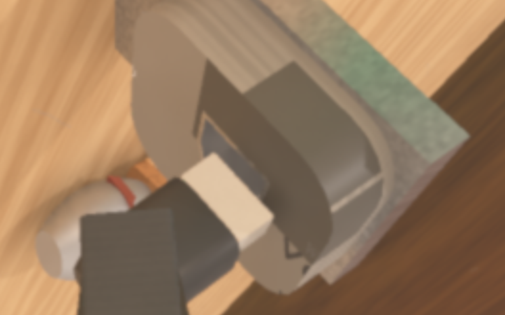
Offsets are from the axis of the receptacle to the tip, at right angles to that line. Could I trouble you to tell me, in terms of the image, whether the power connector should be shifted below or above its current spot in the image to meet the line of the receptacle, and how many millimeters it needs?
Above, 5.9 mm
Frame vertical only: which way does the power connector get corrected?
Toward the top
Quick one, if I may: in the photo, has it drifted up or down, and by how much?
Down, 5.9 mm
